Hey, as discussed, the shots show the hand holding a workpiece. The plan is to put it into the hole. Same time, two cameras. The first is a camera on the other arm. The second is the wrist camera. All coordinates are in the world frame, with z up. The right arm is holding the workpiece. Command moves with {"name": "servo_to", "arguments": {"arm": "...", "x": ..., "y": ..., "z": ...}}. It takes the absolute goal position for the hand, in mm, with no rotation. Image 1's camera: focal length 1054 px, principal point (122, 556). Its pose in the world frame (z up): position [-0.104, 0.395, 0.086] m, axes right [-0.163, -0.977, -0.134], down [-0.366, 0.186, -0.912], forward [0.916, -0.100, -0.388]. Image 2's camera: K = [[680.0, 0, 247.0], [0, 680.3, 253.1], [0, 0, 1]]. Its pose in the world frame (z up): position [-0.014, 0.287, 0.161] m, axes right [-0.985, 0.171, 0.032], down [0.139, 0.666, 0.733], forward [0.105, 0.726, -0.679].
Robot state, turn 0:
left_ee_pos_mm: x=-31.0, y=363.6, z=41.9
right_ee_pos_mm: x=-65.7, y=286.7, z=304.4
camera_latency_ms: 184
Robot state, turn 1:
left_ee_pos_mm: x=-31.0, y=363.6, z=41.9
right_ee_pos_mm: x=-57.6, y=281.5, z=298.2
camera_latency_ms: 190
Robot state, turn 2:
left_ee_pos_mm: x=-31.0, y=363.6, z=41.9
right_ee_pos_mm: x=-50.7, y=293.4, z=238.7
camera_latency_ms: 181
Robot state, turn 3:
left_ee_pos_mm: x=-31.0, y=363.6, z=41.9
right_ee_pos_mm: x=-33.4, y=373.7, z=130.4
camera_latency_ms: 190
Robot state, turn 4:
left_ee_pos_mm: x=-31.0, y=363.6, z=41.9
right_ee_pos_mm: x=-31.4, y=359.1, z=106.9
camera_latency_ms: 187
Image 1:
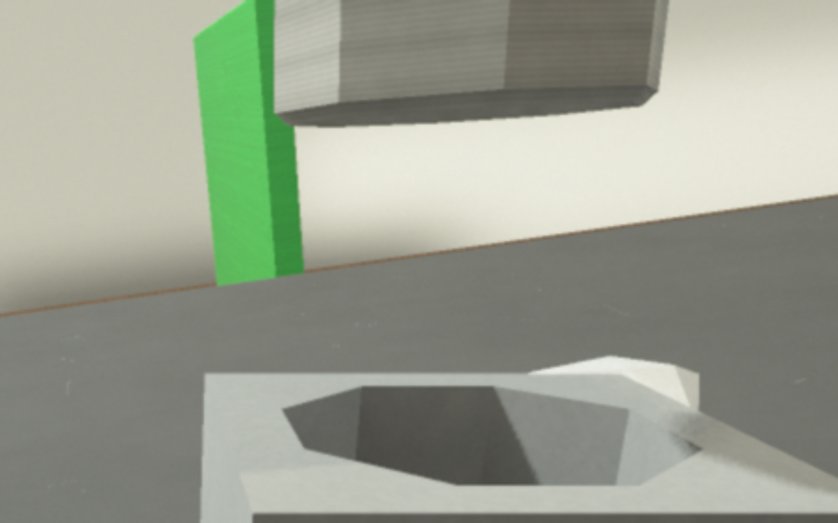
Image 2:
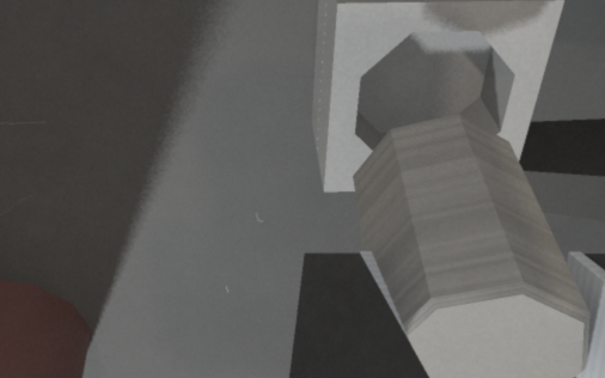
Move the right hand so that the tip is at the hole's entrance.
{"name": "servo_to", "arguments": {"arm": "right", "x": -35.9, "y": 360.3, "z": 86.6}}

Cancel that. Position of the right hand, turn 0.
x=-65.7, y=286.7, z=304.4
